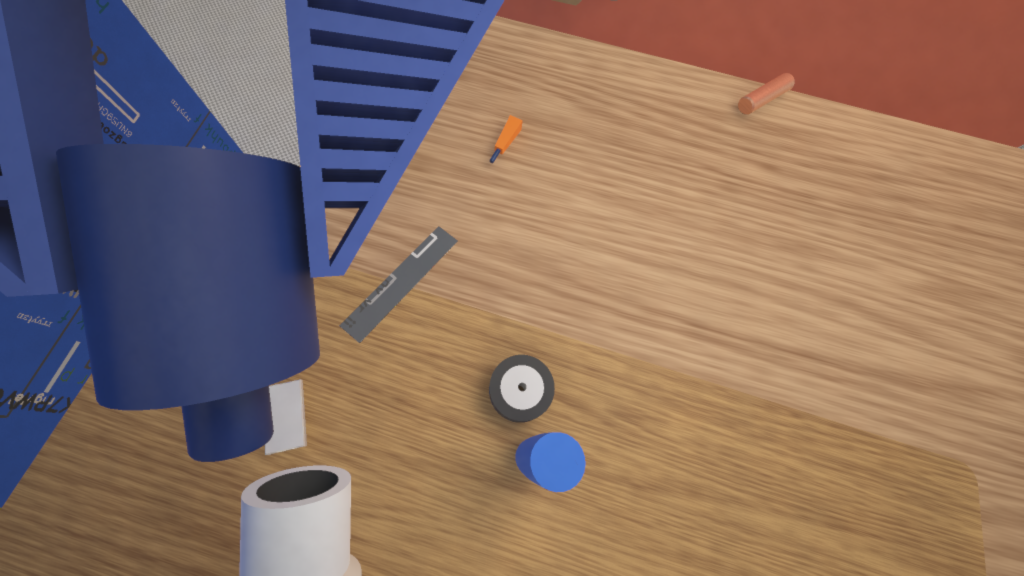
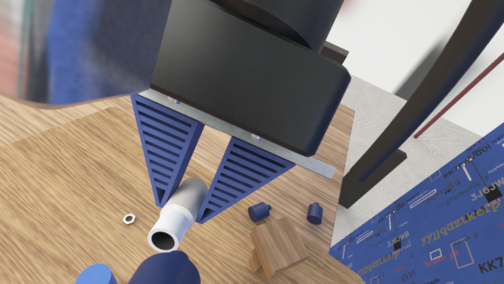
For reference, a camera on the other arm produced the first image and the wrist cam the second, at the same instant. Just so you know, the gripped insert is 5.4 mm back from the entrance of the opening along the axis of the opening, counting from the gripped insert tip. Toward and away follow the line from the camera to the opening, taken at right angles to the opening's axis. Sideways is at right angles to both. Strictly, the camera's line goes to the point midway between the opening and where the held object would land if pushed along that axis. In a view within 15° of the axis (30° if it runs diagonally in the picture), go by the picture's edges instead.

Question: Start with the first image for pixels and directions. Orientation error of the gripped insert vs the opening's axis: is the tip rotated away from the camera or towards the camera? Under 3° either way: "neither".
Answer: away

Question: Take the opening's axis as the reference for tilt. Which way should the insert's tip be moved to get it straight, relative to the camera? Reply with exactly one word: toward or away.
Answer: toward

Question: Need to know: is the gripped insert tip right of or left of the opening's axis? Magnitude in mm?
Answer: 7.5 mm left

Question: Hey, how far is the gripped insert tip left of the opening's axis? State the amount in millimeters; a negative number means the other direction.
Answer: +7.5

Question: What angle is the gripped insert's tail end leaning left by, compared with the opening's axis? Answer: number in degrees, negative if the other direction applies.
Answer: +6

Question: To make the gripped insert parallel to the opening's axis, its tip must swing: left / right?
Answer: left
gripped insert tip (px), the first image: (233, 443)
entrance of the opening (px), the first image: (299, 484)
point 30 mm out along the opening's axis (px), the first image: (303, 254)
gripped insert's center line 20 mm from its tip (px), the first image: (214, 291)
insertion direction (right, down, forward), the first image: [-0.01, 1.00, -0.02]
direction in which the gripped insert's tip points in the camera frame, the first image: [0.03, 0.99, 0.13]
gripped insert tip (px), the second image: (177, 260)
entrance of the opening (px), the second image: (163, 241)
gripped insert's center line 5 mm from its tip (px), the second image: (172, 271)
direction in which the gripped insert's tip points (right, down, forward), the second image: [-0.01, -0.23, 0.97]
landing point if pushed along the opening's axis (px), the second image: (183, 248)
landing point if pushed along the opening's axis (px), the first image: (232, 485)
